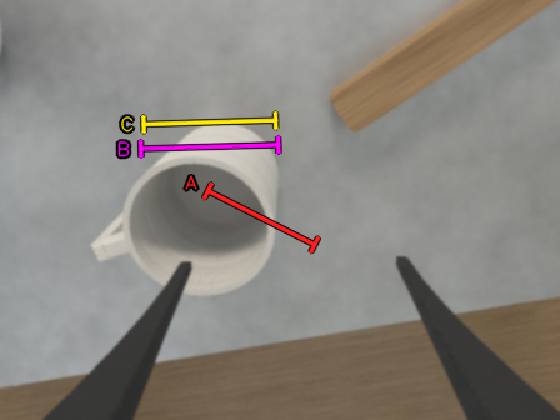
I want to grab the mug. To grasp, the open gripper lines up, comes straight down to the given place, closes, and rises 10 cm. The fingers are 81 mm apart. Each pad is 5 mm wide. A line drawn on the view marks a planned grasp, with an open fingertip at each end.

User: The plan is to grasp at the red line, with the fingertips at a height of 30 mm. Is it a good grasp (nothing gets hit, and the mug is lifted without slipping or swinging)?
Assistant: Yes
